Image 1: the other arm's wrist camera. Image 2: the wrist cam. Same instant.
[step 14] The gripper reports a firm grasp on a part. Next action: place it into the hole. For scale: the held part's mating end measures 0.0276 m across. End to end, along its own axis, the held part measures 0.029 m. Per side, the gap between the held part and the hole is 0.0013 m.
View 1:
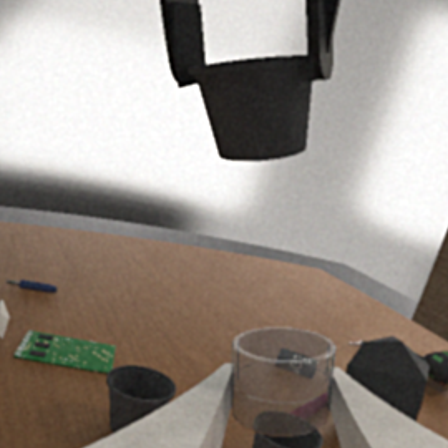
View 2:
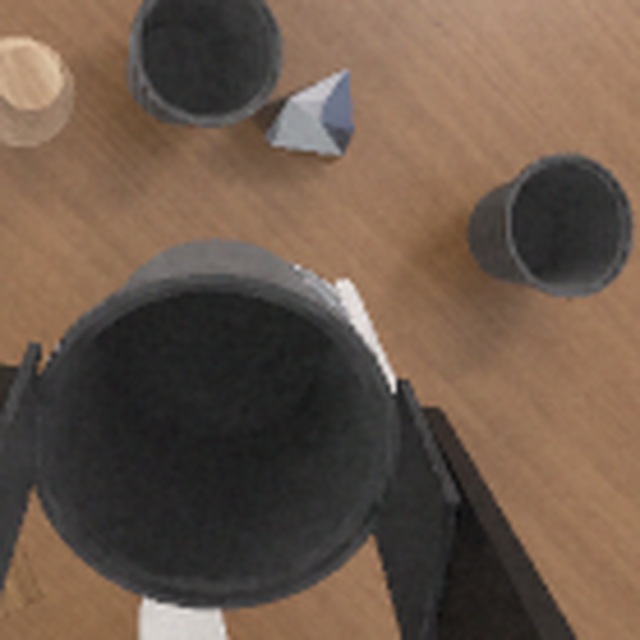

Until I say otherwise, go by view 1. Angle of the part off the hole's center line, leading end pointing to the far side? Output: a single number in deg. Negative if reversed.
18

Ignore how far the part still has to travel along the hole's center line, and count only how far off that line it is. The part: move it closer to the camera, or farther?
Closer

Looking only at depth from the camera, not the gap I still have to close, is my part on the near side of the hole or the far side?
It's on the far side.
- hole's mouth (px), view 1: (283, 342)
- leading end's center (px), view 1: (262, 150)
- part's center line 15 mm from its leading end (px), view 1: (257, 104)
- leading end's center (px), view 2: (216, 342)
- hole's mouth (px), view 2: (263, 353)
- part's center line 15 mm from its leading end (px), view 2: (214, 392)
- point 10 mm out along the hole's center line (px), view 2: (268, 356)
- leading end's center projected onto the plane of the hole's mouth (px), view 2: (203, 324)
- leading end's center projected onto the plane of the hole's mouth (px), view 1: (256, 334)
